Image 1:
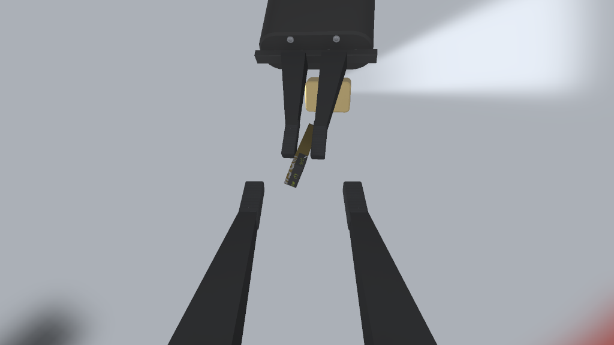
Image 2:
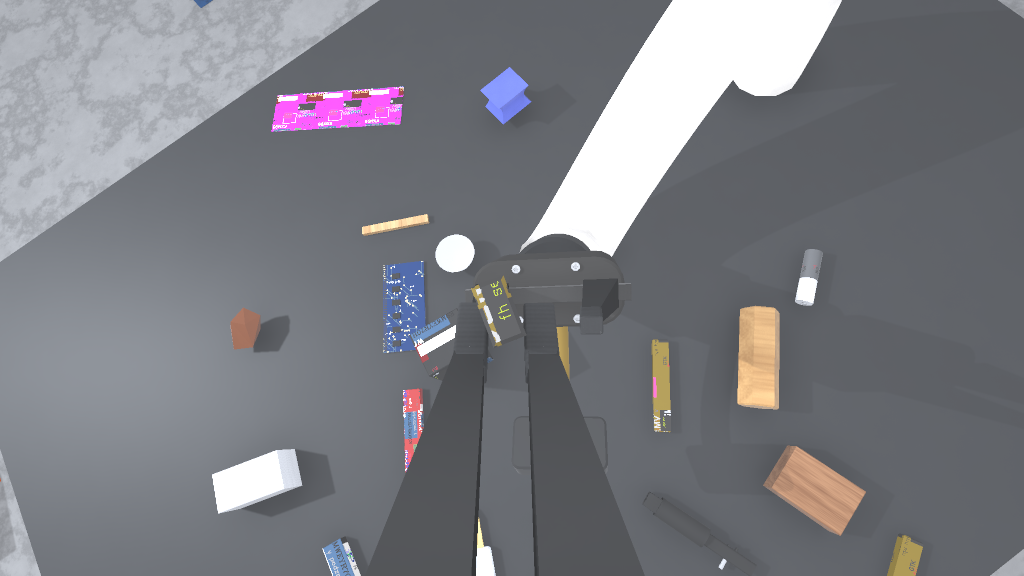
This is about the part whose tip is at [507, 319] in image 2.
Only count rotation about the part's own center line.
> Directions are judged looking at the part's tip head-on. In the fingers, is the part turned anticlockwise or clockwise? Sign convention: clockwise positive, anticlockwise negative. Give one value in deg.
+21

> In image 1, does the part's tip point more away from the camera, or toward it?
toward

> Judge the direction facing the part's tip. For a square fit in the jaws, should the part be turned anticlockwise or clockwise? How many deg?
anticlockwise, 21°

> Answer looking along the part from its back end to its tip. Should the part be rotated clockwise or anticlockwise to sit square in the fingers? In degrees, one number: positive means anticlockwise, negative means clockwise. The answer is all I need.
-21
